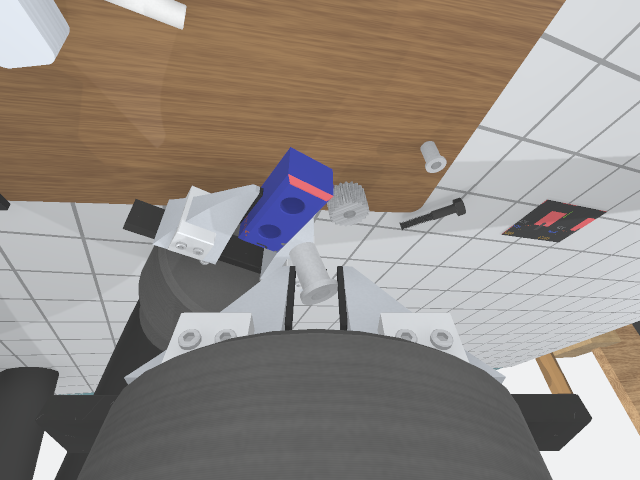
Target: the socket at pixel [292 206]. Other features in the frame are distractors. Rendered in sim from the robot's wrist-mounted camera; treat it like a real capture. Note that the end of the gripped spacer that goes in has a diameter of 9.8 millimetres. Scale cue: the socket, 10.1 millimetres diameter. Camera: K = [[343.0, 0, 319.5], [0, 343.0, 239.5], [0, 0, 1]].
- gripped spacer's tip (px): (302, 250)
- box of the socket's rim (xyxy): [280, 198, 304, 214]
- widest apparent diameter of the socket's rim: 24 px
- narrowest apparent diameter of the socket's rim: 17 px
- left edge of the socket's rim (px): (280, 205)
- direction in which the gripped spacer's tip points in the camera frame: [-0.36, -0.79, 0.49]
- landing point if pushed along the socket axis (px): (304, 196)
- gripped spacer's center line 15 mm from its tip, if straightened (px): (301, 287)

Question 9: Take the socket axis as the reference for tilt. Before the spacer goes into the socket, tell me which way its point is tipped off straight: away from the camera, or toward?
Toward

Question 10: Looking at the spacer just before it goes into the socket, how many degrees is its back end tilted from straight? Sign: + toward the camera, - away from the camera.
-4°

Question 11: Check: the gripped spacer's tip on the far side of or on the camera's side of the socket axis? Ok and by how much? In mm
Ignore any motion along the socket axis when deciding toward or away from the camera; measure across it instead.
camera's side, 6.4 mm

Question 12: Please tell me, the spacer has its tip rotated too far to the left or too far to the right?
Too far to the left.

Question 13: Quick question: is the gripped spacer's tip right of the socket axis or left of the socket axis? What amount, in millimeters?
right, 4.6 mm

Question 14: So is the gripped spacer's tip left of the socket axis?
no
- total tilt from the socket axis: 22 deg
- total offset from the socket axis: 7.9 mm
